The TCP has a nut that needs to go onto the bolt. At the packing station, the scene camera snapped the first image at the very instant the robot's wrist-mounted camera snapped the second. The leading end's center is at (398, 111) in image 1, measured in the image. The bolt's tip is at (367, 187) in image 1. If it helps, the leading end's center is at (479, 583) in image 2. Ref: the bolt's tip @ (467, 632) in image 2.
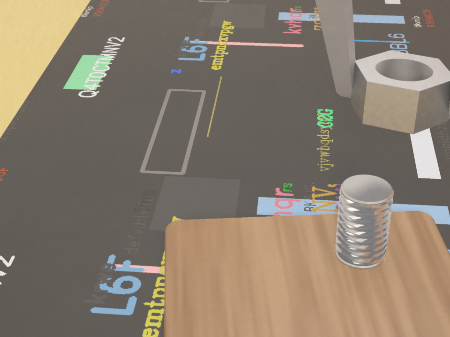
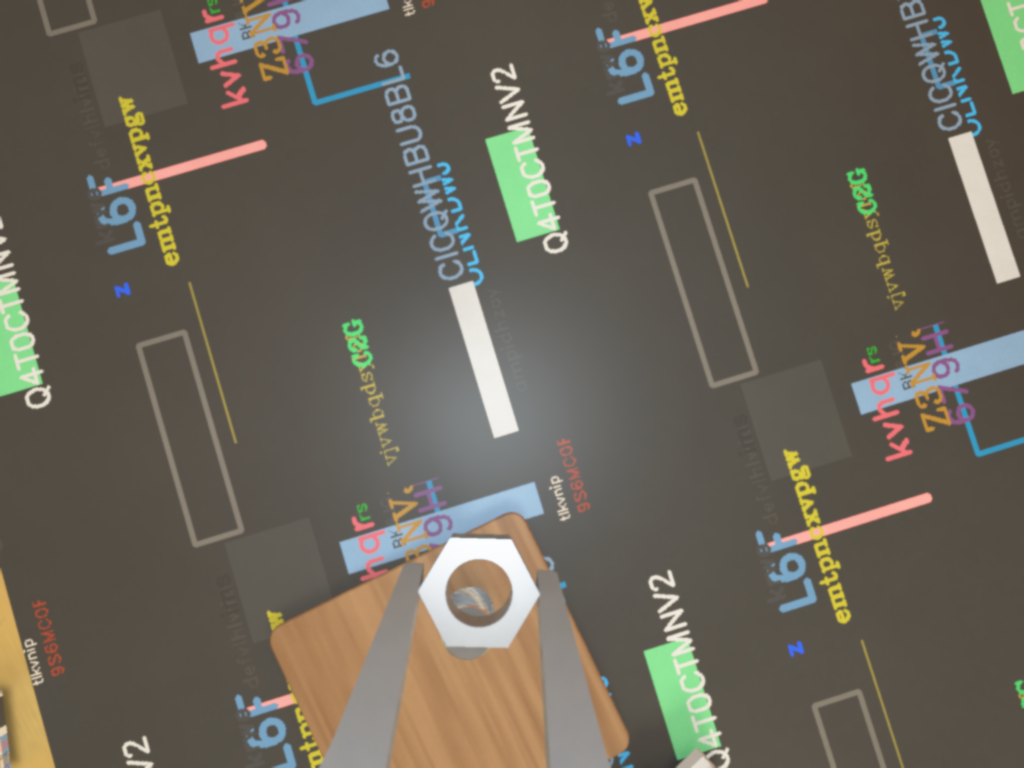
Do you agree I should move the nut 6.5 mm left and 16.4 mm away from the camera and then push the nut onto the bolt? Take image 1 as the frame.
No. That move goes the wrong way. Swing the nut's tail end 3° toward the camera, pivoting on its leading end. Shift the nut 6.5 mm left and 16.4 mm toward the camera. Then push it straight on.

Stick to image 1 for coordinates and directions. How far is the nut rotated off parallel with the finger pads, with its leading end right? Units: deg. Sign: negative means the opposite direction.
0
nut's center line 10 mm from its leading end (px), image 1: (402, 81)
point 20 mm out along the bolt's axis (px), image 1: (373, 128)
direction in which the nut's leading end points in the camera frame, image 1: [-0.01, 0.86, 0.50]
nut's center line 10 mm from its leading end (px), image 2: (479, 590)
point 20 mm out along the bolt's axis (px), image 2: (465, 654)
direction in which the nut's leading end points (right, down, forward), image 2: [-0.02, 0.10, 1.00]
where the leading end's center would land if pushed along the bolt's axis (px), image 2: (480, 570)
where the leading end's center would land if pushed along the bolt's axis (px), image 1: (392, 161)
